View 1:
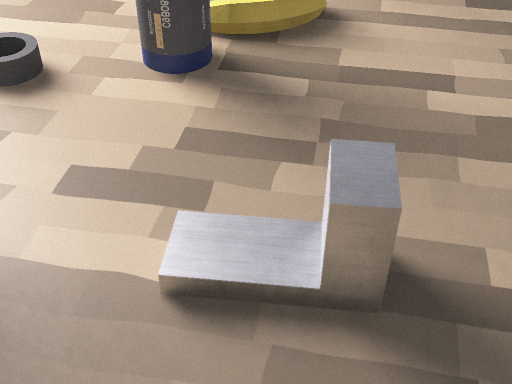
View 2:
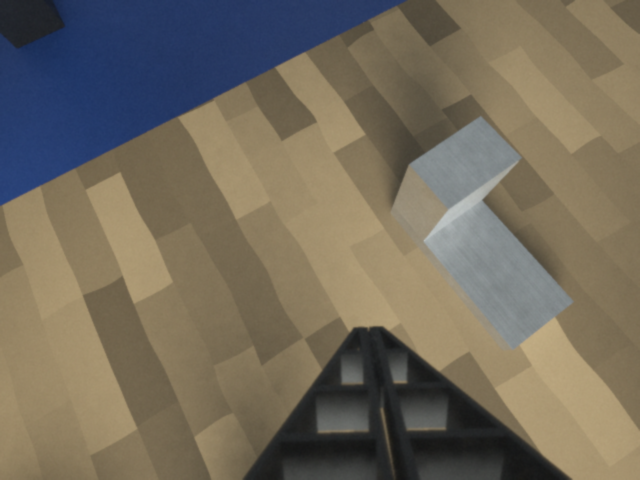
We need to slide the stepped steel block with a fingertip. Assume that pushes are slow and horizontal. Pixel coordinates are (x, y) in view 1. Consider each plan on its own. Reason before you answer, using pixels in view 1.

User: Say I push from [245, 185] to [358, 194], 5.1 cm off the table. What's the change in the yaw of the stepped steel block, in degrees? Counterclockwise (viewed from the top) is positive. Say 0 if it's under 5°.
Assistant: Center of mass: [314, 237]
The line of the push goes through the center of mass.
That leaves almost no lever to turn it.
Answer: 0

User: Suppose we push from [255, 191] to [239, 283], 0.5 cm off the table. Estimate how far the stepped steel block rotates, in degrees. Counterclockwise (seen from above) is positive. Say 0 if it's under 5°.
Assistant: Center of mass: [314, 237]
Looking along the push, its line passes 3.3 cm right of the center of mass.
Pushing on the right turns it counterclockwise.
Answer: 42

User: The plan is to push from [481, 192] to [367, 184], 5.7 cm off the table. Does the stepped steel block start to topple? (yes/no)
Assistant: Center of mass: [314, 237]
The push is 5.7 cm up, and the edge of the base is 7.0 cm past the center of mass.
Tipping takes table friction over about 1.2, and most tables have less.
Answer: no
